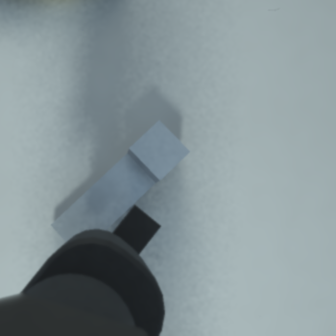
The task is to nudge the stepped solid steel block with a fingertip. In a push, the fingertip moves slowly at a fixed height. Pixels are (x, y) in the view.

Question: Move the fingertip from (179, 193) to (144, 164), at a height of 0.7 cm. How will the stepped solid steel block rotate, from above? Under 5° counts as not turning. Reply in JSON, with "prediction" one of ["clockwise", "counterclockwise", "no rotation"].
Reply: {"prediction": "counterclockwise"}
